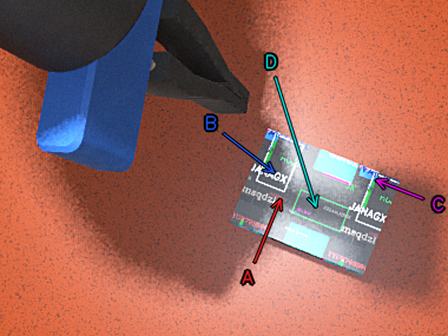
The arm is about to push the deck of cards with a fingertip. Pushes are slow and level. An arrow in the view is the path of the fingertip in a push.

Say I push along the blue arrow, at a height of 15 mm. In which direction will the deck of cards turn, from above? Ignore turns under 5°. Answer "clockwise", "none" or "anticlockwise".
none

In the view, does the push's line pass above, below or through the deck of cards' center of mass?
Through it

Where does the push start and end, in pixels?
From (223, 133) to (273, 172)
